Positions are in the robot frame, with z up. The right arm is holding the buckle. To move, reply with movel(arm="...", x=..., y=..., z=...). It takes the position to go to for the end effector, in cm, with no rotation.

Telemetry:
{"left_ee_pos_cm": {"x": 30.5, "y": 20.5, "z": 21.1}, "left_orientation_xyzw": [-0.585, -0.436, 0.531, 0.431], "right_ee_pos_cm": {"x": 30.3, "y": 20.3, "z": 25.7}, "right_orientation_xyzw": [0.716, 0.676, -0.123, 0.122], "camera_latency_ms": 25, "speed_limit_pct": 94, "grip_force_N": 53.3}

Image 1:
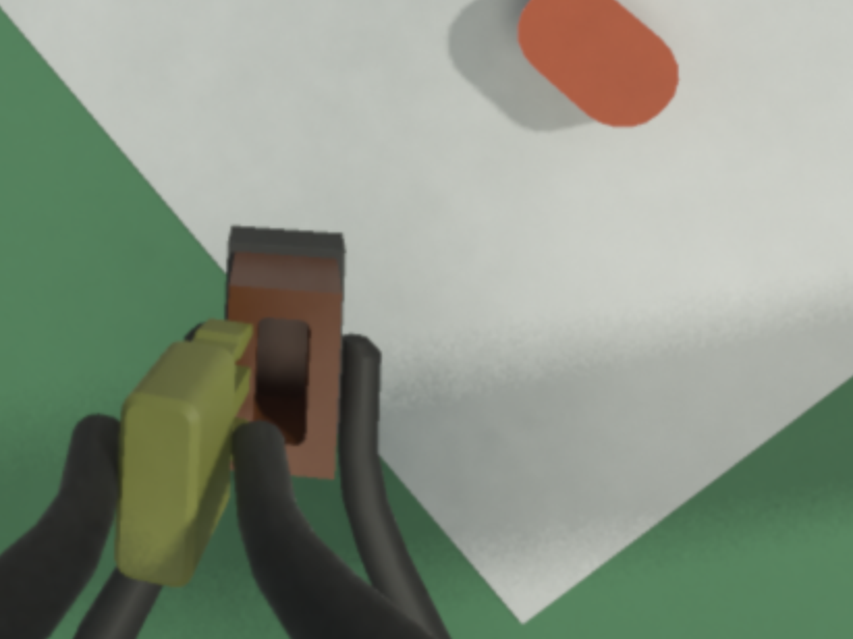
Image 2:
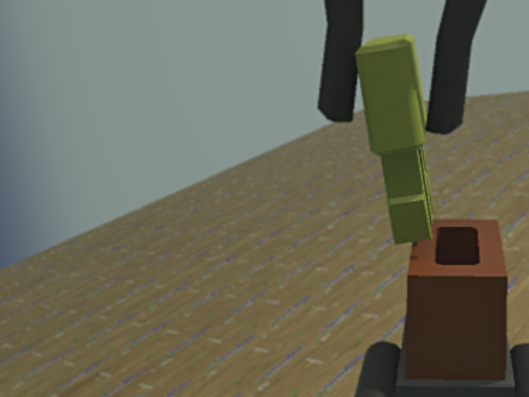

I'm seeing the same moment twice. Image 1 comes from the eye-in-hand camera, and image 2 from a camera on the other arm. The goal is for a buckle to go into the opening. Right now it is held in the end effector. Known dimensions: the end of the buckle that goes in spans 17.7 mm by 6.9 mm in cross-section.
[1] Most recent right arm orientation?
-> [0.716, 0.676, -0.123, 0.122]

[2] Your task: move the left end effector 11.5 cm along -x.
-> movel(arm="left", x=19.0, y=20.5, z=21.1)
